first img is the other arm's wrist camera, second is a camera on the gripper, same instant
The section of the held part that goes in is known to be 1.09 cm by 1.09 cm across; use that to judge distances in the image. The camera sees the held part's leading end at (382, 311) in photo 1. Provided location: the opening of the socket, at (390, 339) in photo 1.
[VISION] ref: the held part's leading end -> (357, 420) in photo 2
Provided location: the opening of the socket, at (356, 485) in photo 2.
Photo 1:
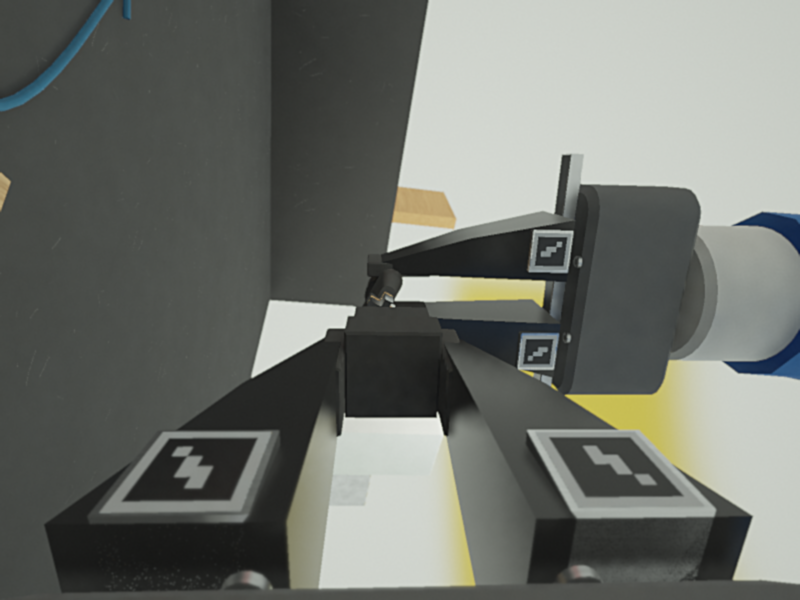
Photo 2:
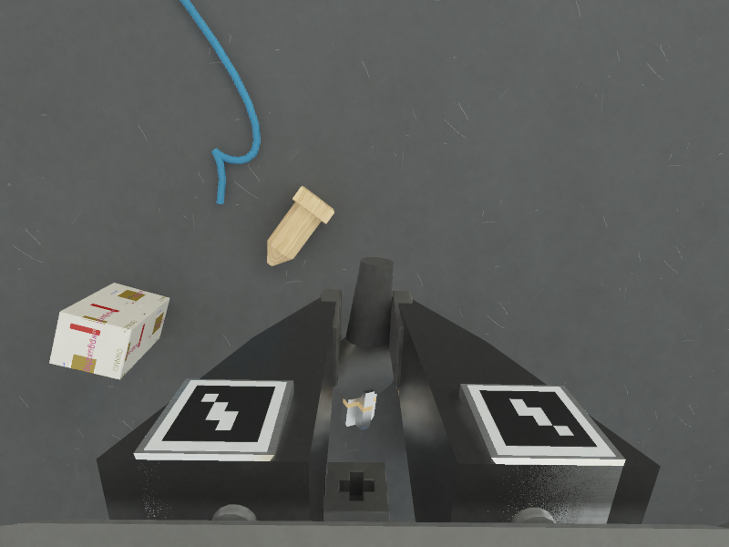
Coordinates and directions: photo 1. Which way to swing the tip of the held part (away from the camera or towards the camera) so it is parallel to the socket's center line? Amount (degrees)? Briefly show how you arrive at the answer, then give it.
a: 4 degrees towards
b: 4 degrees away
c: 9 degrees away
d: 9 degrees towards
Tip at (382, 311)
50 mm back along its center line: (378, 286)
If it were straight, that would be at (382, 277)
The difference has a component of 8.0 px away from the camera
At about 2.03 px/mm, that's 8.0 / 2.03 = 3.9 mm
Its rear end leans asin(3.9 / 50) = 4° that way, so its tip points towards the camera
Answer: b
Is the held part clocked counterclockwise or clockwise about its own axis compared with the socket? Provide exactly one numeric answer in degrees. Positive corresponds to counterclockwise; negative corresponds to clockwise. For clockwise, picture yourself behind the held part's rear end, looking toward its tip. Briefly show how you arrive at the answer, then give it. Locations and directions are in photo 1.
Across its tip, its midline runs from (371, 305) to (393, 317)
Matched to the socket, that would run from (369, 311) to (395, 311)
So it's rolled about 29° counterclockwise
Answer: +29
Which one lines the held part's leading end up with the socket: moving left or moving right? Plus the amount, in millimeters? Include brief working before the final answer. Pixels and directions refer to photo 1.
Tip at (382, 311), socket at (390, 339)
Gap along the axis ≈ 25.9 mm
Pushed straight in, it lands at (382, 338)
Its miss has a component of 7.6 px left
Scale that way ≈ 3.18 px/mm
Offset = 7.6 / 3.18 = 2.4 mm
Answer: Right, 2.4 mm
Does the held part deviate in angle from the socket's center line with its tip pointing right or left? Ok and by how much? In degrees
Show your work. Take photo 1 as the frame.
Tip at (382, 311)
50 mm back along its center line: (378, 286)
If it were straight, that would be at (382, 277)
The difference has a component of 4.4 px left
At about 2.1 px/mm, that's 4.4 / 2.1 = 2.1 mm
Its rear end leans asin(2.1 / 50) = 2° that way, so its tip points right
Answer: Right, 2 degrees
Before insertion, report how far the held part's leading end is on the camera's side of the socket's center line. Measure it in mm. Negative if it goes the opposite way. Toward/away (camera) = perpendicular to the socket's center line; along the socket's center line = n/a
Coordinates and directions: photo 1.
+0.6
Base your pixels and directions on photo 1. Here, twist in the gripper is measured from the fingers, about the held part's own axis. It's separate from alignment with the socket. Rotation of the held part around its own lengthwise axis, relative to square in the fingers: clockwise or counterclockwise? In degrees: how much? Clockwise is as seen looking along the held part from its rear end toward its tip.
Counterclockwise, 29 degrees
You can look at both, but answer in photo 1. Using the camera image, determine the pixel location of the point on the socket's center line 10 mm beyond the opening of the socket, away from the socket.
(389, 328)
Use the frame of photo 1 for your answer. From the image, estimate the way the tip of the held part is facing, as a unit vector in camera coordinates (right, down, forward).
[0.08, 0.22, -0.97]
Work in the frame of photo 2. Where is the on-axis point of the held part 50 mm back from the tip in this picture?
(374, 282)
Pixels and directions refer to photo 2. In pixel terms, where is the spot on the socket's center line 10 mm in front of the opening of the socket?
(357, 463)
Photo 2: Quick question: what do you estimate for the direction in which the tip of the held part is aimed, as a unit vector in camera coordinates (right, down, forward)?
[-0.11, 0.95, 0.29]
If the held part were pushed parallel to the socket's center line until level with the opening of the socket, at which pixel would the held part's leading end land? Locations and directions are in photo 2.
(355, 479)
